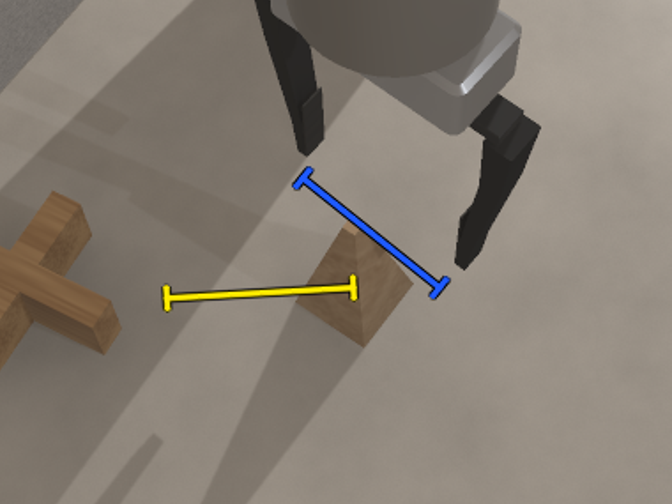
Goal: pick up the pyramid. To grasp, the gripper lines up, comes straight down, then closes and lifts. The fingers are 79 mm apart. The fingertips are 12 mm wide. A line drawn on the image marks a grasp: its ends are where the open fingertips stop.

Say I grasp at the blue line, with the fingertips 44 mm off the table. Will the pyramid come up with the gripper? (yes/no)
yes
